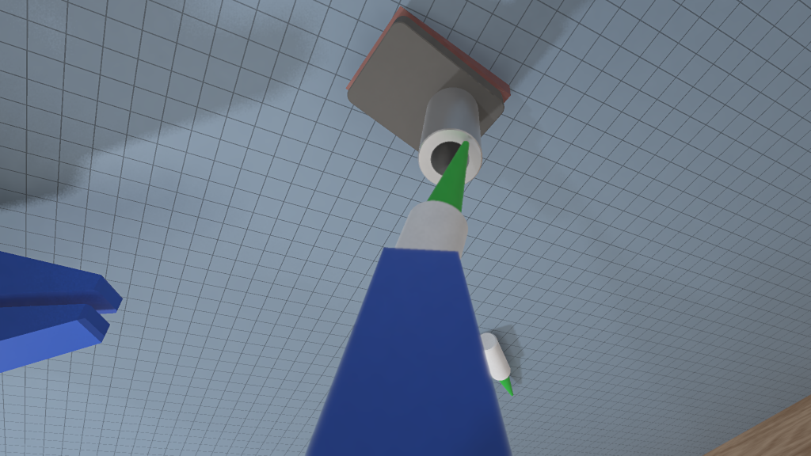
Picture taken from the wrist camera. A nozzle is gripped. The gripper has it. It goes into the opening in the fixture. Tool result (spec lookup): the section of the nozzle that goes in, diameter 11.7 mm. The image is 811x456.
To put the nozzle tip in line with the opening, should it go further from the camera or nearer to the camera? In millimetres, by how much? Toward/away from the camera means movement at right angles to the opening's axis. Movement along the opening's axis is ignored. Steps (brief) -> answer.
Leading end at [465, 143], opening at [449, 159]
Gap along the axis ≈ 2.4 mm
Pushed straight in, it lands at [465, 141]
Its miss has a component of 18.4 px nearer to the camera
Scale that way ≈ 2.72 px/mm
Offset = 18.4 / 2.72 = 6.8 mm
Answer: further, 6.8 mm
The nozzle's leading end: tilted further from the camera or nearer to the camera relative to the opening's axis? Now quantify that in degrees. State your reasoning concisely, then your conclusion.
Leading end at [465, 143]
50 mm back along its center line: [432, 239]
If it were straight, that would be at [467, 221]
The difference has a component of 20.6 px further from the camera
At about 3.33 px/mm, that's 20.6 / 3.33 = 6.2 mm
Its back end leans asin(6.2 / 50) = 7° that way, so its leading end points nearer to the camera
Answer: nearer, 7 degrees
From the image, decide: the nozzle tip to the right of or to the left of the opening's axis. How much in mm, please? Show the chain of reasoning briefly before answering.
Leading end at [465, 143], opening at [449, 159]
Gap along the axis ≈ 2.4 mm
Pushed straight in, it lands at [465, 141]
Its miss has a component of 15.6 px to the right
Scale that way ≈ 2.93 px/mm
Offset = 15.6 / 2.93 = 5.3 mm
Answer: right, 5.3 mm
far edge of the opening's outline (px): [449, 176]
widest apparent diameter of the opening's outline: 39 px
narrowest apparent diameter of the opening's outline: 35 px
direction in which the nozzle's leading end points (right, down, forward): [0.26, -0.63, 0.73]
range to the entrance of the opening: 17.1 cm
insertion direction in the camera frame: [0.10, -0.54, 0.84]
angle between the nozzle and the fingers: 15 degrees
